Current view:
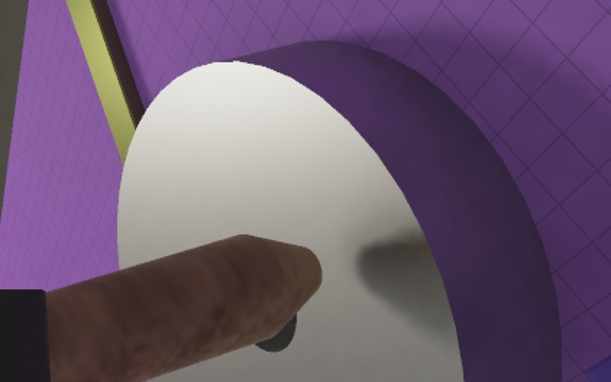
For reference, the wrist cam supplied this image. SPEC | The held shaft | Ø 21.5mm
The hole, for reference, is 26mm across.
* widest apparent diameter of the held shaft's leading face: 49 px
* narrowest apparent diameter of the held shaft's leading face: 32 px
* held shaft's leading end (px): (305, 270)
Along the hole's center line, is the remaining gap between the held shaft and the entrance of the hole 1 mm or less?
no
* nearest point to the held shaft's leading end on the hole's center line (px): (232, 310)
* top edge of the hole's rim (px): (243, 250)
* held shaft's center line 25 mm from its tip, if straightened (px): (198, 305)
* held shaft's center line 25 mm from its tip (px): (198, 304)
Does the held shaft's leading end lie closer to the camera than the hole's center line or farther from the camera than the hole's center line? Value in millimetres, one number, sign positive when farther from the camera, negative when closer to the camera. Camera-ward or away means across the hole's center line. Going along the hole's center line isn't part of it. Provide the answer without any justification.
-30.2
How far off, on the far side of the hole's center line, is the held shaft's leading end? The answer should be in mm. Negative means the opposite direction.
-30.2
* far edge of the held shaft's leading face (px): (290, 275)
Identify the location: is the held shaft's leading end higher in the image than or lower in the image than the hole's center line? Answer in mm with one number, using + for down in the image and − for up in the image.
-3.4
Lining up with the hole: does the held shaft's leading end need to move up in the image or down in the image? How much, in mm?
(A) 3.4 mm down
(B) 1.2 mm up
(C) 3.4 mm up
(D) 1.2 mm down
A
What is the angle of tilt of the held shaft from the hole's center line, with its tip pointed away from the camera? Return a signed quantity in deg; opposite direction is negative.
0.4
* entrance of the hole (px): (260, 301)
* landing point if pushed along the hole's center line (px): (337, 259)
